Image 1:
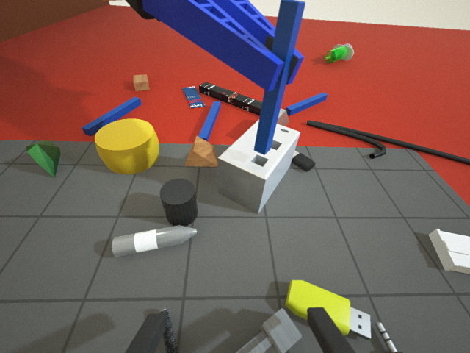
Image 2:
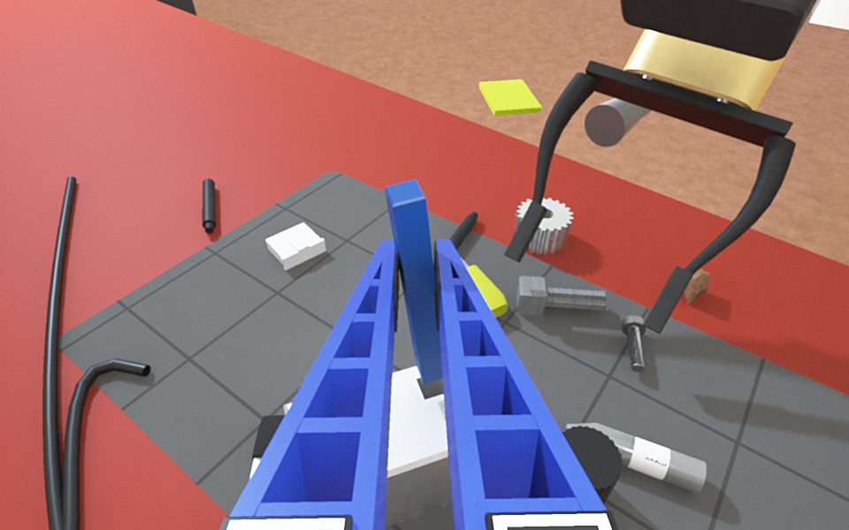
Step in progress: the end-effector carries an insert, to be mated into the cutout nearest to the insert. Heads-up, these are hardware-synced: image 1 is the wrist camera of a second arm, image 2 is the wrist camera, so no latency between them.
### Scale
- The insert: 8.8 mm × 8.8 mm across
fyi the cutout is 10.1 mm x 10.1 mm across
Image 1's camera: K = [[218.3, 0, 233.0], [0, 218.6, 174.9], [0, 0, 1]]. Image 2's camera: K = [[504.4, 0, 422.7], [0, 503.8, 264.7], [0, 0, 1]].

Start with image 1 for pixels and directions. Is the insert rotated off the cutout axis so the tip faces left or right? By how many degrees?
1.4 degrees left
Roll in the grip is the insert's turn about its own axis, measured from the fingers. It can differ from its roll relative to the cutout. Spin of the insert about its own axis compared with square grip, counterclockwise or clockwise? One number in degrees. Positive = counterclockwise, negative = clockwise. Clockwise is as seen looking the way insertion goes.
15.7
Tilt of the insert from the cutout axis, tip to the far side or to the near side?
near side
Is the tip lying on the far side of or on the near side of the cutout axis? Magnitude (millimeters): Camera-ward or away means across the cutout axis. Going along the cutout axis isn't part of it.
0.5 mm to the far side
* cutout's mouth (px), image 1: [259, 160]
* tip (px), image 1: [261, 150]
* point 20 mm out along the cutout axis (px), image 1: [263, 137]
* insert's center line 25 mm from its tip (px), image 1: [268, 117]
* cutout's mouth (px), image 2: [432, 385]
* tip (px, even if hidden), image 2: [431, 372]
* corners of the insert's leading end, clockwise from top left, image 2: [418, 367], [437, 361], [444, 377], [424, 383]
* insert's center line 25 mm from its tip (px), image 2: [425, 331]
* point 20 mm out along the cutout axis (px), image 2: [432, 353]
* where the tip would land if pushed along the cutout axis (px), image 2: [431, 385]
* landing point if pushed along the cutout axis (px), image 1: [260, 160]
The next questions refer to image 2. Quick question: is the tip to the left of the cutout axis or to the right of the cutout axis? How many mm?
0.5 mm left
